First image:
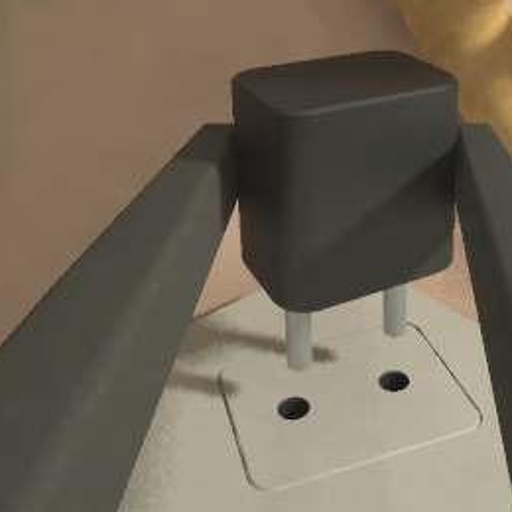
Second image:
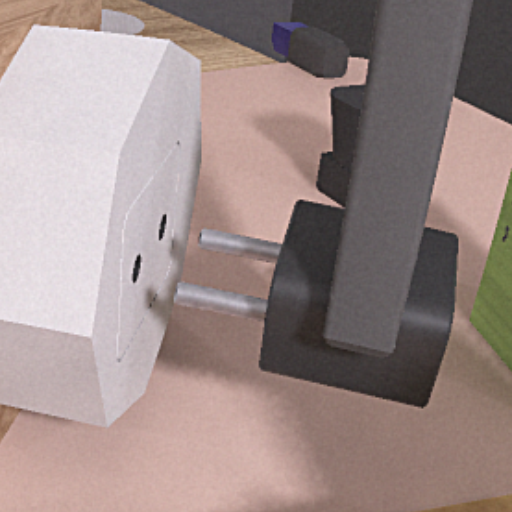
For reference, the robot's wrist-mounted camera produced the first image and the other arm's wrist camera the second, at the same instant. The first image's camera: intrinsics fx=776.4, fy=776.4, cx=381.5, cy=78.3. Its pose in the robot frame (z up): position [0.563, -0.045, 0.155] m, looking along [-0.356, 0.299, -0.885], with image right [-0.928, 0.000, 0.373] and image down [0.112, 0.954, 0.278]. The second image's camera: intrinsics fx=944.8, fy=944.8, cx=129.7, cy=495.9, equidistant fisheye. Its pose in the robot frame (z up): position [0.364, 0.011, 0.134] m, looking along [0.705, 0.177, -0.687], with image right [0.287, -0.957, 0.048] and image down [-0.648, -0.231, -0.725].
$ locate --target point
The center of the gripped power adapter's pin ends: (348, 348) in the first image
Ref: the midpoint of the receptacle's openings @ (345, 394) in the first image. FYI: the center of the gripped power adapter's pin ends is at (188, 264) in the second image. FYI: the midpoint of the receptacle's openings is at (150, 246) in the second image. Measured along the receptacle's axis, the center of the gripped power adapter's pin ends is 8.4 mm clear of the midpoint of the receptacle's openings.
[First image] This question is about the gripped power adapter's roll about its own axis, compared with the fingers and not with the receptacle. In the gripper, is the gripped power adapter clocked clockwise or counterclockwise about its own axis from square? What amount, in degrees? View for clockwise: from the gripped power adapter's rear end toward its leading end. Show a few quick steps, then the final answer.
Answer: Across its leading end, its midline runs from (288, 369) to (404, 328)
Square in the fingers, that would run from (283, 348) to (413, 348)
So it's rolled about 30° counterclockwise
Answer: counterclockwise, 30°
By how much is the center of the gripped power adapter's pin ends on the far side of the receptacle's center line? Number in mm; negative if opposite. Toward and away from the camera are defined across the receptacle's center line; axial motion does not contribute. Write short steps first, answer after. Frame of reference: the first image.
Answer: The first image: leading end at (348, 348), receptacle at (345, 394)
The second image: leading end at (188, 264), receptacle at (150, 246)
Let g be the gap along the axis, d the offset away from the first image's camera, and s the offset to the right in the first image
s ≈ 0.8 mm
In the first image it looks 7.6 mm out along the axis: 0.77 g + 0.64 d = 7.6
In the second image it looks 2.0 mm across the axis (down is positive): 0.98 d + 0.17 s = 2.0
Solving: g = 8.3 mm, d = 1.9 mm
Answer: +1.9
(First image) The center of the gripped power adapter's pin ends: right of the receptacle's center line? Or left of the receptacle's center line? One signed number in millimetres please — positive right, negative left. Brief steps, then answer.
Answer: Leading end at (348, 348), receptacle at (345, 394)
Gap along the axis ≈ 8.4 mm
Pushed straight in, it lands at (349, 387)
Its miss has a component of 4.5 px right
Scale that way ≈ 5.55 px/mm
Offset = 4.5 / 5.55 = 0.8 mm
Answer: +0.8
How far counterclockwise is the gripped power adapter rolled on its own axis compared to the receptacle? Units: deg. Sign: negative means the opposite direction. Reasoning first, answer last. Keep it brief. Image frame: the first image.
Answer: Across its leading end, its midline runs from (288, 369) to (404, 328)
Matched to the receptacle, that would run from (285, 363) to (408, 333)
So it's rolled about 8° counterclockwise
Answer: +8
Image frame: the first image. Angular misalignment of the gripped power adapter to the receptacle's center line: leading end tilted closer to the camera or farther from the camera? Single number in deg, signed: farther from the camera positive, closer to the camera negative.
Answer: 0
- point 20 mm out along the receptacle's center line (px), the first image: (343, 297)
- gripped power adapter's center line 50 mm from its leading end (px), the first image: (344, 81)
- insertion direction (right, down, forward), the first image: [0.00, 0.95, 0.30]
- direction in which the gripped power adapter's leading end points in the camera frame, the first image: [0.00, 0.95, 0.30]
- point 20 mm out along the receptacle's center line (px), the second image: (248, 266)
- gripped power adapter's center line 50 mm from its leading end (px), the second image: (439, 318)
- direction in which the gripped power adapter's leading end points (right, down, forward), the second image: [-0.96, -0.23, 0.18]
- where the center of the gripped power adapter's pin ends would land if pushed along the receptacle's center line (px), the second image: (147, 256)
